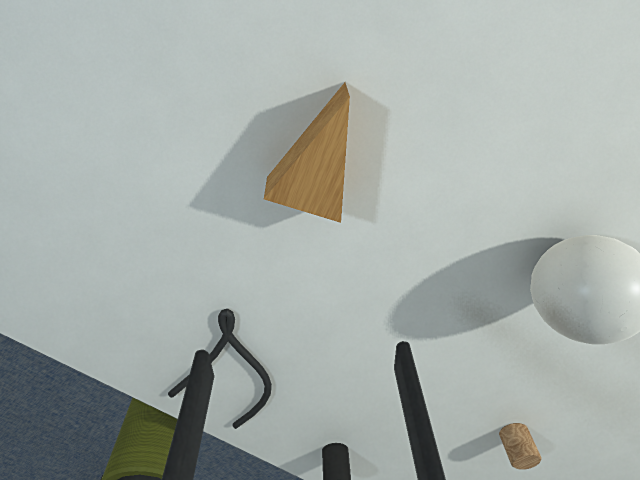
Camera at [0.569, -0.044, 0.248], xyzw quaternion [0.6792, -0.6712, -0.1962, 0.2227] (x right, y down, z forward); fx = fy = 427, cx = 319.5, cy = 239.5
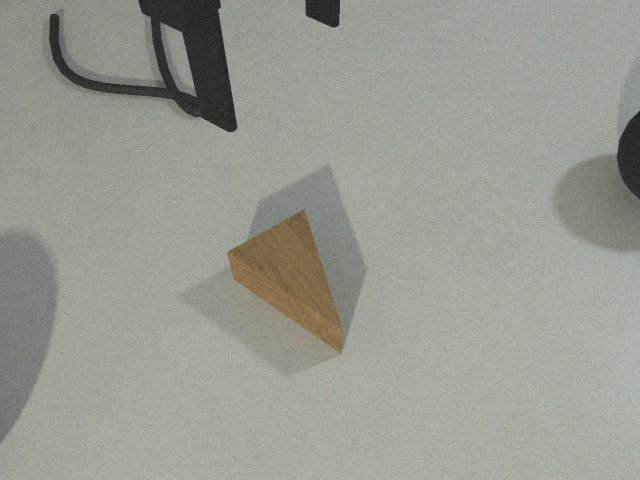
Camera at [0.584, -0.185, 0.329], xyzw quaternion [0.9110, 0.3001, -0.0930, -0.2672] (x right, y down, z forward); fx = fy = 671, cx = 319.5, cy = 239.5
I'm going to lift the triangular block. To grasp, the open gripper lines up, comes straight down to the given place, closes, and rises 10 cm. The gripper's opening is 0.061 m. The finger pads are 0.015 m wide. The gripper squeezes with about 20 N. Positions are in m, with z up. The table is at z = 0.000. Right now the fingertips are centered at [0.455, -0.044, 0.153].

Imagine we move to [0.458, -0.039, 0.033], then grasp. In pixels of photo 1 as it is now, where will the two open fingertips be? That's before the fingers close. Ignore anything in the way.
[240, 187] and [349, 183]

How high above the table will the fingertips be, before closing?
0.033 m

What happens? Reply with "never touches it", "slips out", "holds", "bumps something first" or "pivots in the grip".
never touches it
